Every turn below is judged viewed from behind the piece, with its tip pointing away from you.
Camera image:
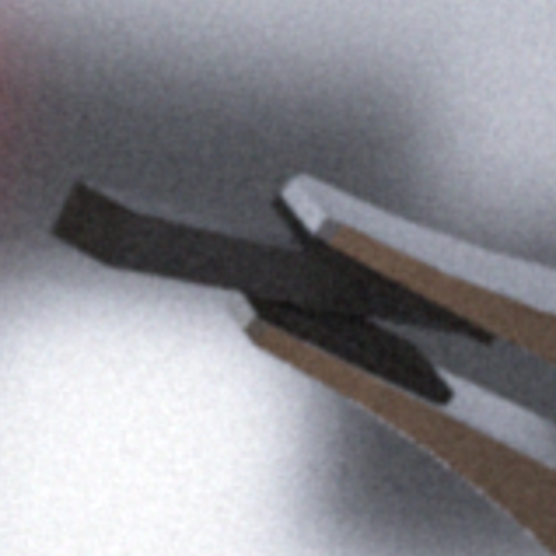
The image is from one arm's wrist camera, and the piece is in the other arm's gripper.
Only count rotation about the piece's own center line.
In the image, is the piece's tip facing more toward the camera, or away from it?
Toward
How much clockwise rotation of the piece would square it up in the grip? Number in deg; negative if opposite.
-12
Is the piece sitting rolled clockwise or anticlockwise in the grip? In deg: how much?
Clockwise, 12°
